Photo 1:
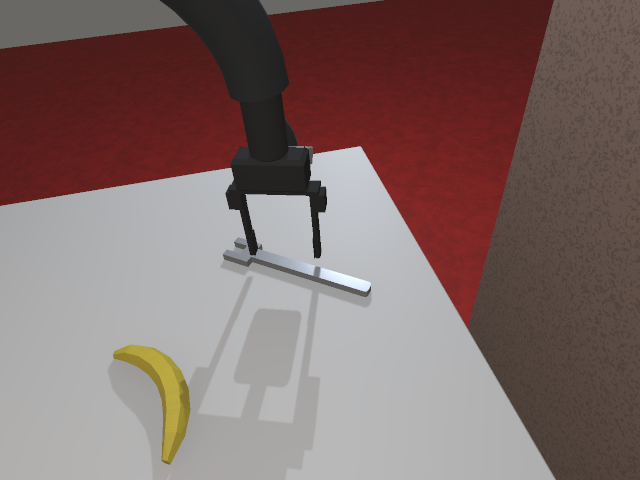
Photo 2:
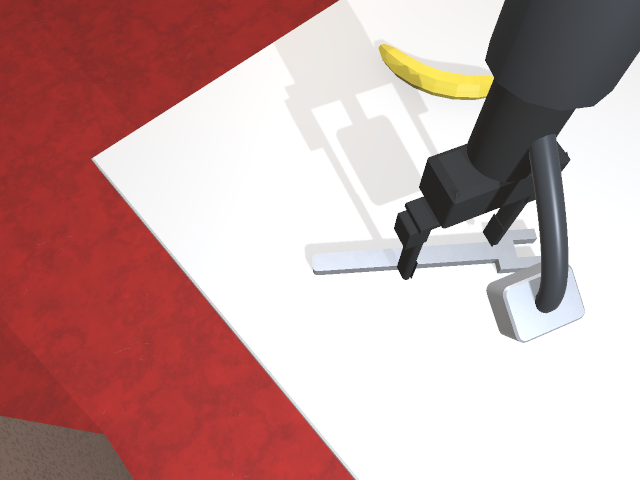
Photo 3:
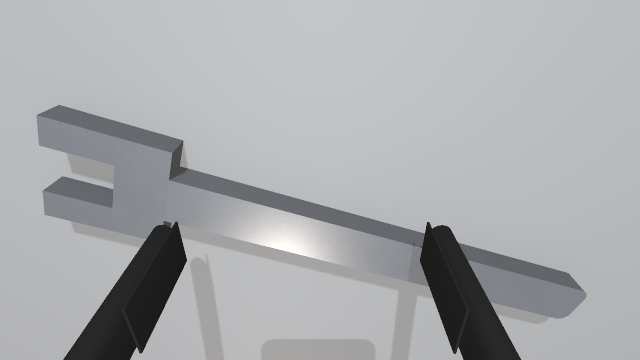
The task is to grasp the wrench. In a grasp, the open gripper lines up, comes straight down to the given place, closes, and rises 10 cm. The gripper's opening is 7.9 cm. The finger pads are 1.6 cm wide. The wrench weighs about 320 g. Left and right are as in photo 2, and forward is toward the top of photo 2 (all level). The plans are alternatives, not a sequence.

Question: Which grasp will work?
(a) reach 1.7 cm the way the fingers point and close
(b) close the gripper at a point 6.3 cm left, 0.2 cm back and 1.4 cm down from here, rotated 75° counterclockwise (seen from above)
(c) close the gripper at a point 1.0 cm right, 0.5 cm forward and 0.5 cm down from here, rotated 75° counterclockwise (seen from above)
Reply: (b)

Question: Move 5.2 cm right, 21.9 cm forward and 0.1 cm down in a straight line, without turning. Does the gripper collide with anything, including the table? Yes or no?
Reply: Yes

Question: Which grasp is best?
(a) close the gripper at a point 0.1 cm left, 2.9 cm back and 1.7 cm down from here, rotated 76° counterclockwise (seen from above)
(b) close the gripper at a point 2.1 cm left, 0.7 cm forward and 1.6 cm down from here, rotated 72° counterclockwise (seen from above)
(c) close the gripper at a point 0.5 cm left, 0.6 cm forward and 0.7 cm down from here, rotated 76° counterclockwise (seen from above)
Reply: (b)

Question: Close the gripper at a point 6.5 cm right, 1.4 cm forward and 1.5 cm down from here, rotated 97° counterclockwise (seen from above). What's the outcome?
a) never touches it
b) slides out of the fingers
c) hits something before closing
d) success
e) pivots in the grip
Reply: e

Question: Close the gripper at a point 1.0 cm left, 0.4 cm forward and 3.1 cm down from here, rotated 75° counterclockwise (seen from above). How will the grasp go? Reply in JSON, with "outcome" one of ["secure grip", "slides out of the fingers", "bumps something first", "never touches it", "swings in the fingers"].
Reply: {"outcome": "bumps something first"}
